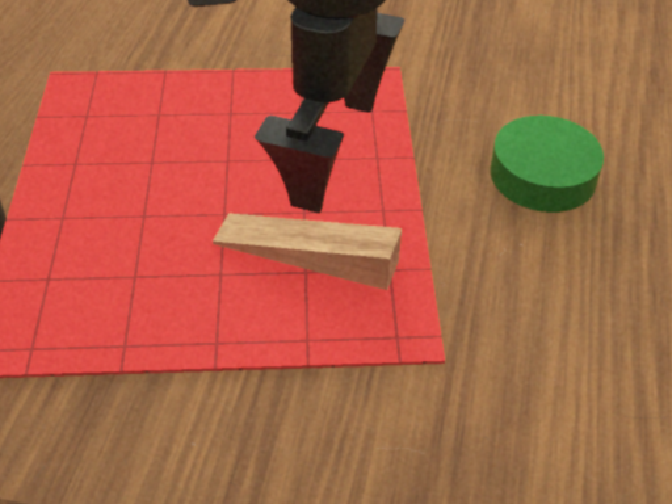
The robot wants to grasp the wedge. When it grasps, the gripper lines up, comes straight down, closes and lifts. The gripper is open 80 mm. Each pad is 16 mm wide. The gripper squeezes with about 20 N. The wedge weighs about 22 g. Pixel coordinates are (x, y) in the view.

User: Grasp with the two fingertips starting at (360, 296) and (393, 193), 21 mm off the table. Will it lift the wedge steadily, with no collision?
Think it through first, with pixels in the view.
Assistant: Way in: clear.
The fingers overlap it by 5 mm from their tips.
Width at the pads: 23 mm
Once gripped, the pads press on it head-on.
Weight: about 22 g
Center of mass: (328, 247), 28 mm horizontally from the middle of where it's gripped
The pads can hold that.
Answer: Yes
